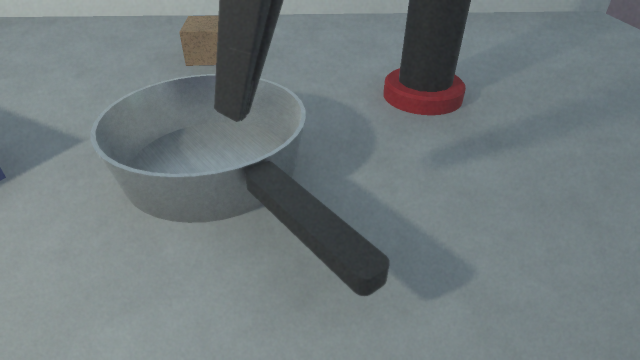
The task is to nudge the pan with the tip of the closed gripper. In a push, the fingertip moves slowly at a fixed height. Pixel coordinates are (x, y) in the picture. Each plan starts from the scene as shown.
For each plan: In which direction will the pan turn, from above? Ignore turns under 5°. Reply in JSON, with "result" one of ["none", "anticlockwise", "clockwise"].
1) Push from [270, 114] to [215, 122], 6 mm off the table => {"result": "anticlockwise"}
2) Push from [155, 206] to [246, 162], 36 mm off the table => {"result": "anticlockwise"}
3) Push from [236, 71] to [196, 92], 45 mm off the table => {"result": "anticlockwise"}
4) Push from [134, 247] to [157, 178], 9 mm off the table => {"result": "clockwise"}
